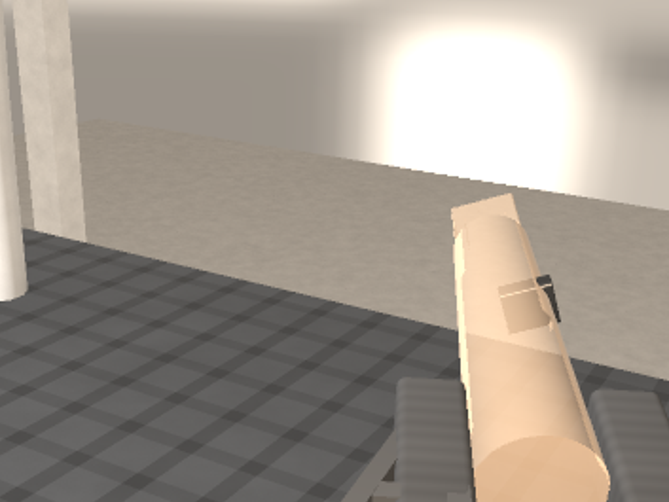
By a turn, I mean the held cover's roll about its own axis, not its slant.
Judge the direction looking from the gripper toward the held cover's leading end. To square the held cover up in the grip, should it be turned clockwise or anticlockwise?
Clockwise

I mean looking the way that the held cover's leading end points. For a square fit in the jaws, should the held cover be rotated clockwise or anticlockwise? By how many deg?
Clockwise, 19 deg

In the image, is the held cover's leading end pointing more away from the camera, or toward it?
Away

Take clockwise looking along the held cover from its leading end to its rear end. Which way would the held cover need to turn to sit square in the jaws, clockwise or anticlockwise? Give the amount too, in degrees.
Anticlockwise, 19 deg
